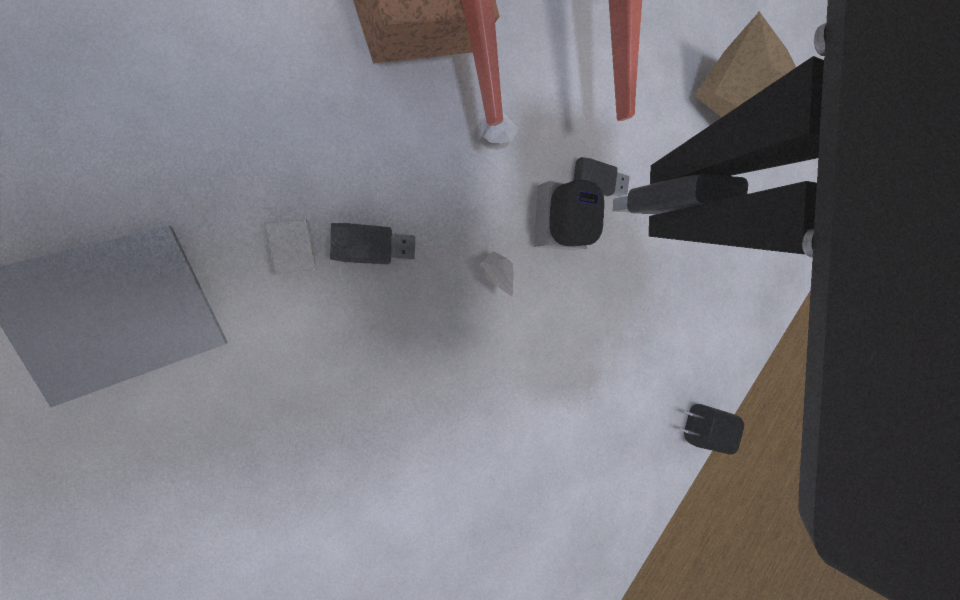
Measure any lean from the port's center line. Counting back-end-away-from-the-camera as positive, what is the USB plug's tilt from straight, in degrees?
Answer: -10 degrees
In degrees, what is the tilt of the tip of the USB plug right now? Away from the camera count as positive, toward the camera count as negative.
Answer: +10°
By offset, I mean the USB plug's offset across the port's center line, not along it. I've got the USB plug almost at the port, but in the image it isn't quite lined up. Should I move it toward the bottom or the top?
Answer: top
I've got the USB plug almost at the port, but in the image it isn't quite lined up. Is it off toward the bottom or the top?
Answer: bottom
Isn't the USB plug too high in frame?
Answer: No
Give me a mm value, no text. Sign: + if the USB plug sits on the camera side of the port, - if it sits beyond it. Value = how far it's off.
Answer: 35.8
